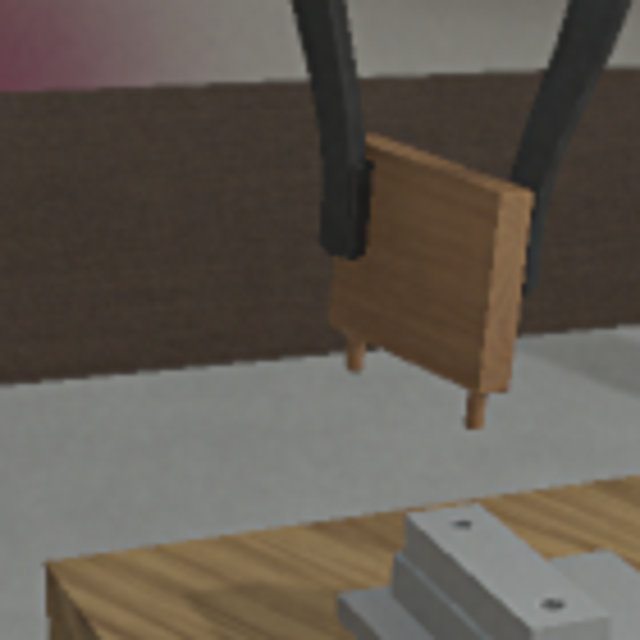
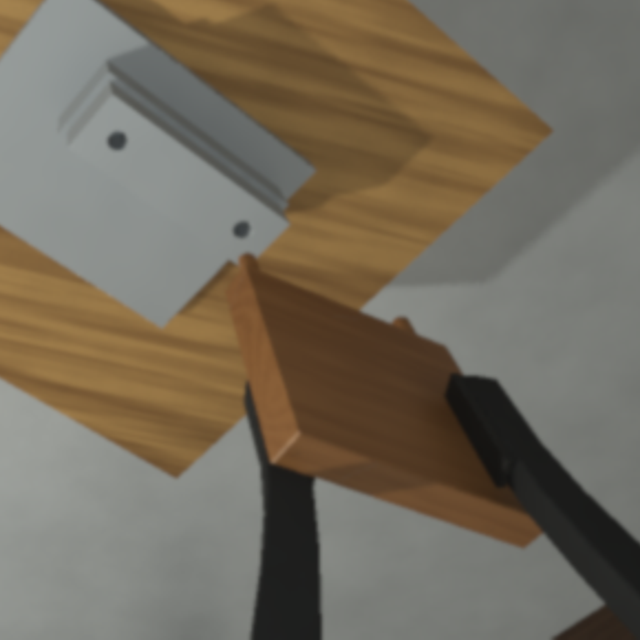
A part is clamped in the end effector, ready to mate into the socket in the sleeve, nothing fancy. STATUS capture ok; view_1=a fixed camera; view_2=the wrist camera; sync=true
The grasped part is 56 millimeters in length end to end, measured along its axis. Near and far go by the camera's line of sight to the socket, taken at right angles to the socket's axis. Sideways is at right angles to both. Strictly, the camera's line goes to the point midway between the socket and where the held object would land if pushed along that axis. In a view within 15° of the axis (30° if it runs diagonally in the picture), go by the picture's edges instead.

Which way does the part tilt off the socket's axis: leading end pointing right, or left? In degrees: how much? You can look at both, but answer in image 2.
Right, 4°

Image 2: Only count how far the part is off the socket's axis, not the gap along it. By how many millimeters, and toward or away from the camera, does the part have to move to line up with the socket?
28.4 mm toward the camera.

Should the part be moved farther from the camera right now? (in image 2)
No

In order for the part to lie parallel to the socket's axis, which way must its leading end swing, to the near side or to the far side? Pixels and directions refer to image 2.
Far side

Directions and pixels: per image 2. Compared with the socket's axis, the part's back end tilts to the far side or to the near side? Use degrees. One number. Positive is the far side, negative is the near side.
+4

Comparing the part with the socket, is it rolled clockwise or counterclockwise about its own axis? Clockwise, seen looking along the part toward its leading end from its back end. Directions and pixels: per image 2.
Counterclockwise

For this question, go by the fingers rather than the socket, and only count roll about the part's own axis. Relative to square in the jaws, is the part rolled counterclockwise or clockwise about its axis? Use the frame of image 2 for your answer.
Clockwise
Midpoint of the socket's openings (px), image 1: (503, 562)
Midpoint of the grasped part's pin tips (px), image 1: (411, 398)
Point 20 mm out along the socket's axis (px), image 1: (508, 483)
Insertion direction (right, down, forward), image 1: [-0.06, 0.88, 0.46]
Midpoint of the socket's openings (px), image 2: (182, 186)
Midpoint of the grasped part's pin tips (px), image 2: (325, 290)
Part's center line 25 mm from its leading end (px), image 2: (359, 365)
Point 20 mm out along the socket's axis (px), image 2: (194, 222)
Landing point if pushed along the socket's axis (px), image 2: (291, 231)
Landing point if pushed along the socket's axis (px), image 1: (407, 509)

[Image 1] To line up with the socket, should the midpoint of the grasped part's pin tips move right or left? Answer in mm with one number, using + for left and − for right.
-23.4
